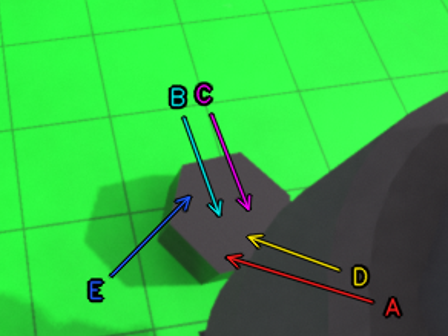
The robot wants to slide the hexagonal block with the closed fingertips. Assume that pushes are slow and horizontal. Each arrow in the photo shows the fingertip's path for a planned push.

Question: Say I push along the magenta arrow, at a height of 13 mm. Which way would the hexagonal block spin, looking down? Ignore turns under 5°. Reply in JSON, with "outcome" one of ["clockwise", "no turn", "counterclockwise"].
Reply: {"outcome": "clockwise"}

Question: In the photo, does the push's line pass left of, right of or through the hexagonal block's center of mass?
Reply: Right of it

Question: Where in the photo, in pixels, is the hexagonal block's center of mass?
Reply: (220, 219)

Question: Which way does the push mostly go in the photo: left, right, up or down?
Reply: down

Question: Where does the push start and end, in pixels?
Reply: From (211, 114) to (248, 209)
